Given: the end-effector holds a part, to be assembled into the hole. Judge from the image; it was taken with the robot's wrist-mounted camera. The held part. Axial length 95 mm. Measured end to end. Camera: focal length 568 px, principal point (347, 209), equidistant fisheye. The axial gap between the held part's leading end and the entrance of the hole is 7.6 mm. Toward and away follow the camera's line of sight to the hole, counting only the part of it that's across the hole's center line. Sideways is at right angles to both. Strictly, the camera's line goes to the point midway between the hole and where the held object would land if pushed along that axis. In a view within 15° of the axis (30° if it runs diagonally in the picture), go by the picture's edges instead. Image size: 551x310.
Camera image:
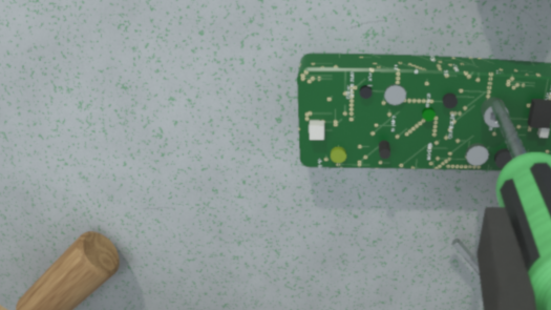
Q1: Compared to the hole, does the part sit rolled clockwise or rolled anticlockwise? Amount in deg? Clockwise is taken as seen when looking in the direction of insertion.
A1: 1° anticlockwise

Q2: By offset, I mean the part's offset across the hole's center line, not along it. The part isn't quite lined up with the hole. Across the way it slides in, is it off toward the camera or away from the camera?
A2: toward

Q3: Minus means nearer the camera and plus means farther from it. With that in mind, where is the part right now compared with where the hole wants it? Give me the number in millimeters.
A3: -7.8 mm

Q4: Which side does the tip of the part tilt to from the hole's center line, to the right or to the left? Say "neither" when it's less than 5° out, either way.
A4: neither

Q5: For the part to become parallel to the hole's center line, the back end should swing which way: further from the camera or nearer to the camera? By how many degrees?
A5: 9° further

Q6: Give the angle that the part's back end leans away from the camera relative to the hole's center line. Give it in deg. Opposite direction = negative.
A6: -9
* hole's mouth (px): (496, 116)
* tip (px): (497, 105)
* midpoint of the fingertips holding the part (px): (545, 231)
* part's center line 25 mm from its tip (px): (510, 136)
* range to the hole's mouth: 18.6 cm
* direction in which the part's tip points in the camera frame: [0.09, -0.49, 0.87]
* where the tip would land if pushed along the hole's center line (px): (491, 94)
